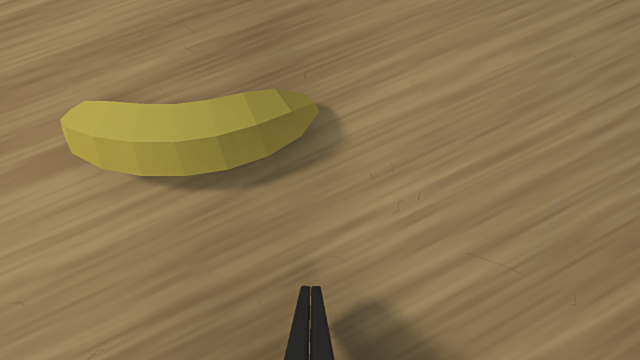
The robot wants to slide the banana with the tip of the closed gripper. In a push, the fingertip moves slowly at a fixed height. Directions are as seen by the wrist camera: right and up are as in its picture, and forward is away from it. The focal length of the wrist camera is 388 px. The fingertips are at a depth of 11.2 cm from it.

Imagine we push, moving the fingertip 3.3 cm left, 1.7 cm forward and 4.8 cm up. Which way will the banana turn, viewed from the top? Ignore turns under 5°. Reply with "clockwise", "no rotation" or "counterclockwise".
counterclockwise
